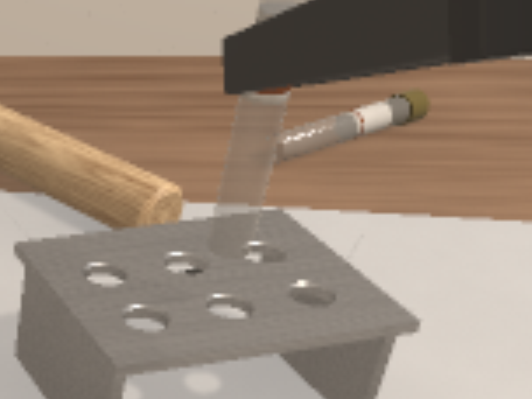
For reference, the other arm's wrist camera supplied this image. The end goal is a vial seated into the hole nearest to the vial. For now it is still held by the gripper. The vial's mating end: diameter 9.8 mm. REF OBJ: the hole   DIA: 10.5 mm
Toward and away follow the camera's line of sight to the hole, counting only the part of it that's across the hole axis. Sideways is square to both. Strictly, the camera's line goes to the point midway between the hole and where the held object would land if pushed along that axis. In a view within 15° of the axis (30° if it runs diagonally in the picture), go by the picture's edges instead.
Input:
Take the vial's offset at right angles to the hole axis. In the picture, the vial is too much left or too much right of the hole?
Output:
Too much left
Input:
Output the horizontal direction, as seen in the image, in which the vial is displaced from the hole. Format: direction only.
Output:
left
